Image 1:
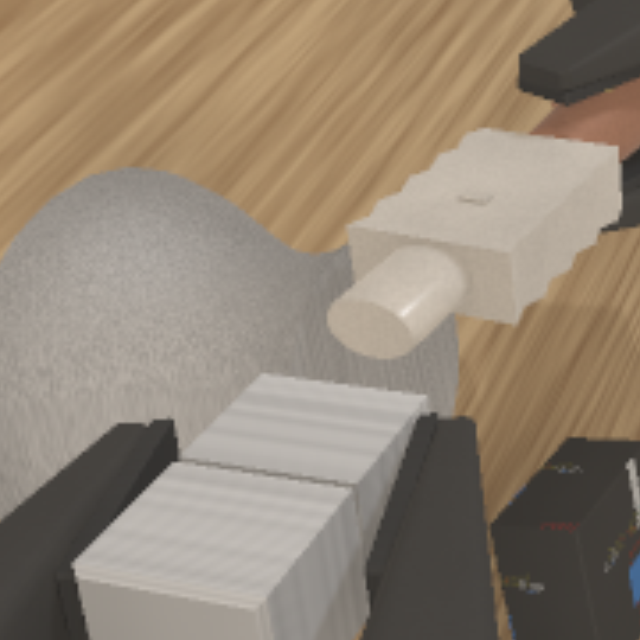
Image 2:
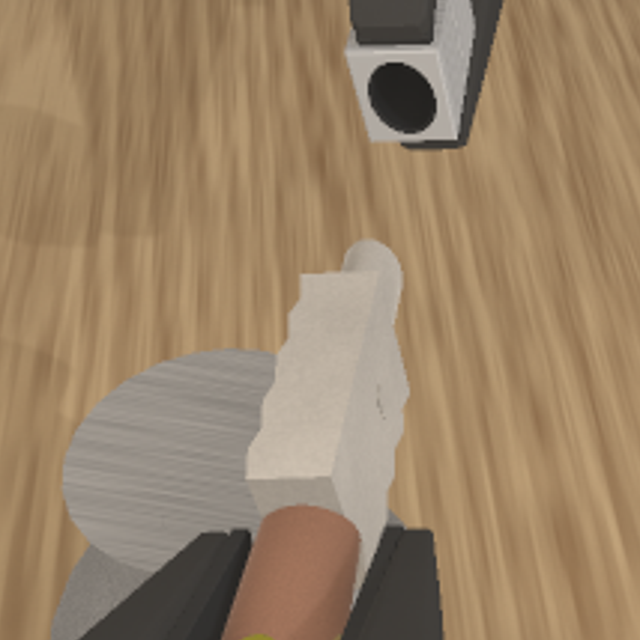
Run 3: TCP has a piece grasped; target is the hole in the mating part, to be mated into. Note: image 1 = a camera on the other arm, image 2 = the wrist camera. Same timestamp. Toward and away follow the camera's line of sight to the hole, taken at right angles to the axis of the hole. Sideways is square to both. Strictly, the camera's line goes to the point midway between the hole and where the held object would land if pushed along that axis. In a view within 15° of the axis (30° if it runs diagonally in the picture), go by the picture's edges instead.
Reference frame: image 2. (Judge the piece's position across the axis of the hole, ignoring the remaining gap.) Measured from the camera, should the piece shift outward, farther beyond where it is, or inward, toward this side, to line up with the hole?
Inward
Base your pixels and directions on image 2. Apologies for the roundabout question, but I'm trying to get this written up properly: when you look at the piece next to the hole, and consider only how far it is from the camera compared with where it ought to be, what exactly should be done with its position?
Move it closer to the camera
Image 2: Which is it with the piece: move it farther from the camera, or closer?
Move it closer to the camera, 13.9 mm.
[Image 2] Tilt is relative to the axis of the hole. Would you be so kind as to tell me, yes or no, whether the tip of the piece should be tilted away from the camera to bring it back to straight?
No
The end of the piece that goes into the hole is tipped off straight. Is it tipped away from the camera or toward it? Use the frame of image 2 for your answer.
away
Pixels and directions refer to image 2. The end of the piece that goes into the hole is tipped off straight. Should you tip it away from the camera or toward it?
toward
